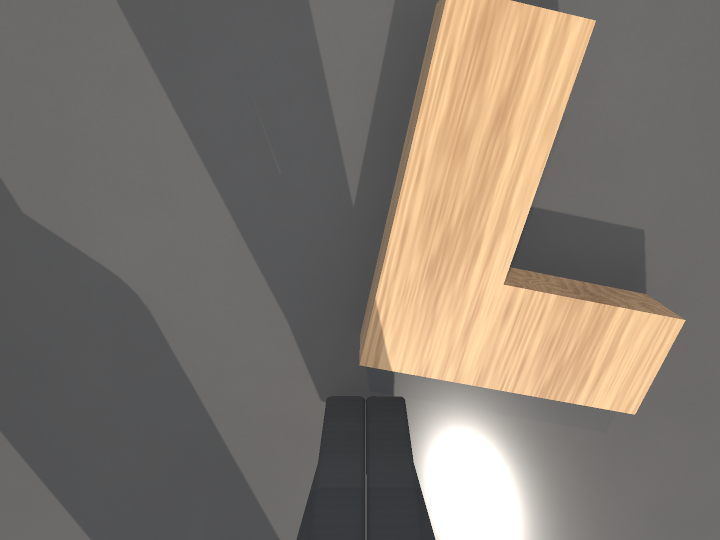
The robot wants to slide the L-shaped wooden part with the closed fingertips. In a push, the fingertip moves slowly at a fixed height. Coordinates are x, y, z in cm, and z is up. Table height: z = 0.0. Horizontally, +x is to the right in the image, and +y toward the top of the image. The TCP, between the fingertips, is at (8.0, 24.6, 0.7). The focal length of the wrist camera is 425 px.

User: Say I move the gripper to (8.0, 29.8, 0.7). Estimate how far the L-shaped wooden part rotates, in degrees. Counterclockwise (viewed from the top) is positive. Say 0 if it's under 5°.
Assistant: -39

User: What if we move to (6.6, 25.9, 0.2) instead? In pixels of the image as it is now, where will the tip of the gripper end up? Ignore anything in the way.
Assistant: (316, 367)
